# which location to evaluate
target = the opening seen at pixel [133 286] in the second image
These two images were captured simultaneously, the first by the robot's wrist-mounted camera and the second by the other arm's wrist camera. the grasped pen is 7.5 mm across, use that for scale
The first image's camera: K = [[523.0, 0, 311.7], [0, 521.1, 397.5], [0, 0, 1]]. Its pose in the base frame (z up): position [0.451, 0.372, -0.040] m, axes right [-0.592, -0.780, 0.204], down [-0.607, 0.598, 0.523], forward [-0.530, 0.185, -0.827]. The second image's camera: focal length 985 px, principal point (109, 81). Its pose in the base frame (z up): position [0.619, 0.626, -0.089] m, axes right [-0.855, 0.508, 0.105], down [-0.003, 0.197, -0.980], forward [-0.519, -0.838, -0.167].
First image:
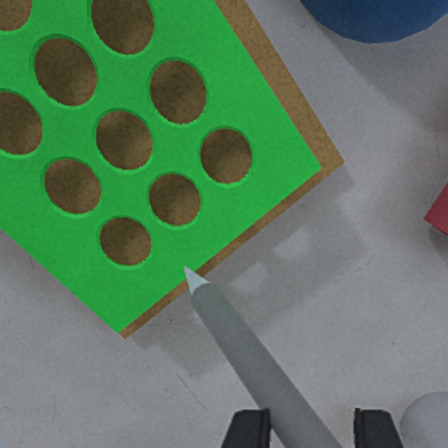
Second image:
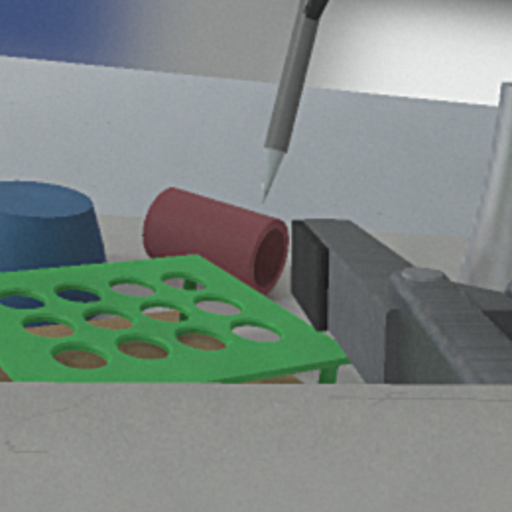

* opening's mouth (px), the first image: (178, 93)
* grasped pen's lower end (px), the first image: (185, 267)
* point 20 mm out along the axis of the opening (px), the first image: (177, 96)
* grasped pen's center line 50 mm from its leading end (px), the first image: (263, 377)
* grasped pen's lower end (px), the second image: (262, 203)
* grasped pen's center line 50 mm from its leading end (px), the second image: (300, 48)
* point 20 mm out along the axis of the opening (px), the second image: (140, 226)
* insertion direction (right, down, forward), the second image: [-0.10, 0.98, 0.17]
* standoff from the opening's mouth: 33.6 mm
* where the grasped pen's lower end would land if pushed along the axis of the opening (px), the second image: (248, 306)
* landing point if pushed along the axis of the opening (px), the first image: (184, 233)
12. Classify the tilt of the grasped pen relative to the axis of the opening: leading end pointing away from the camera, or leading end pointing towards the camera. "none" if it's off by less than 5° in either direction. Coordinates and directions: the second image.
towards
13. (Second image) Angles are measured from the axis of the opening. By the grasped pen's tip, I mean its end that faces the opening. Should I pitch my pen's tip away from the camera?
Yes.
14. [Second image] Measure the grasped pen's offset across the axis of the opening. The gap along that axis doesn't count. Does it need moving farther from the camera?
Yes.
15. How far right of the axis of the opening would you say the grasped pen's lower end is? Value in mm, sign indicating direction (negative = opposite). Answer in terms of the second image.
36.8
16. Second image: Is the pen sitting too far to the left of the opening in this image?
No
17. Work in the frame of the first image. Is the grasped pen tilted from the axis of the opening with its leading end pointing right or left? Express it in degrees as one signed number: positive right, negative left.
-15
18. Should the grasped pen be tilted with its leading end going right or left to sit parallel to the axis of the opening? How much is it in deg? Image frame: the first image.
right, 15°
